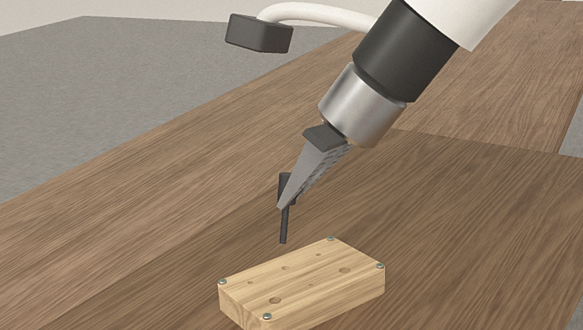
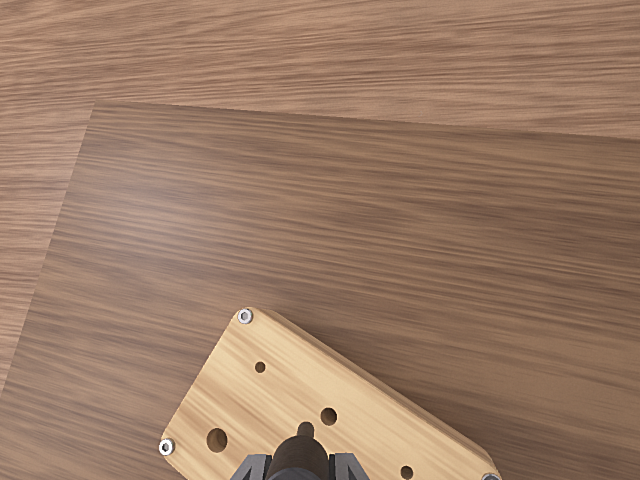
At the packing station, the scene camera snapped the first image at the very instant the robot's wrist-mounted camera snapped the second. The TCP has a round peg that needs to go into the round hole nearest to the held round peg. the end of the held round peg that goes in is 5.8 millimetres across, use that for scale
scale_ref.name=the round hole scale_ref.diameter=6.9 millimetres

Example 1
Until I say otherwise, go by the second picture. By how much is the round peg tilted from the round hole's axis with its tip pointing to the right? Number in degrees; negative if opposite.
-13

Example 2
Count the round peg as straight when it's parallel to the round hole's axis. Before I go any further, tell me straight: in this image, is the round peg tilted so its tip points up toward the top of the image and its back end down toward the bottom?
Yes

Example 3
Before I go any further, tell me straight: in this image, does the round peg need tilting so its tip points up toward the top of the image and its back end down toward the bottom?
No

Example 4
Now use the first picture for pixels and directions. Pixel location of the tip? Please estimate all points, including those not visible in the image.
x=282, y=242

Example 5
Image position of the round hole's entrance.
x=285, y=268

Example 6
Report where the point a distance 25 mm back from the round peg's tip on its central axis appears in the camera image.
x=285, y=213

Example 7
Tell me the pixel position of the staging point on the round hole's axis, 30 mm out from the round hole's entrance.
x=283, y=236

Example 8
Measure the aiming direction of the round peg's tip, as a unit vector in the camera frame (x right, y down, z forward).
[-0.08, 0.98, 0.18]

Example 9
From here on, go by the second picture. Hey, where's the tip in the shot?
x=305, y=430

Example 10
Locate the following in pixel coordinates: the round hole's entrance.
x=328, y=416

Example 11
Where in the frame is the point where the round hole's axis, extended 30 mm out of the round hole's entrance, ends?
x=309, y=433

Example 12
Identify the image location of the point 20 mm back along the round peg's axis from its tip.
x=303, y=448

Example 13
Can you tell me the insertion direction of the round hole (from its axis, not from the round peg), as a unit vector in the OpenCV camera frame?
[0.23, 0.21, 0.95]

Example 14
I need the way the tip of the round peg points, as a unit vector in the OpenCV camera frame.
[0.01, 0.17, 0.98]

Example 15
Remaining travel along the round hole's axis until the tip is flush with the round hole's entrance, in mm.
25 mm

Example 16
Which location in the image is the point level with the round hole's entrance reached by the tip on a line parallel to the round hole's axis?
x=322, y=416

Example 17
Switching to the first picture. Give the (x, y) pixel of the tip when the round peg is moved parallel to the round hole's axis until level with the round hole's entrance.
x=284, y=269
